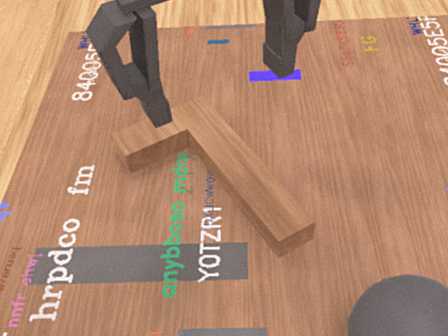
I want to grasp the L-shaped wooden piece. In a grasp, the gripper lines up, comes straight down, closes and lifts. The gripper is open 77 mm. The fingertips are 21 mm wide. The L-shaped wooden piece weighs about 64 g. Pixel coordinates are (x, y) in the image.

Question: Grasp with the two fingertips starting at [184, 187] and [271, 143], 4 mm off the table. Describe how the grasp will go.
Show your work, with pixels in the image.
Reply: Way in: clear.
The fingers overlap it by 14 mm from their tips.
Width at the pads: 28 mm
Once gripped, the pads press on it head-on.
Weight: about 64 g
Center of mass: [213, 160], 11 mm horizontally from the middle of where it's gripped
The pads can hold that.
Answer: It's held firmly, and lifts cleanly.
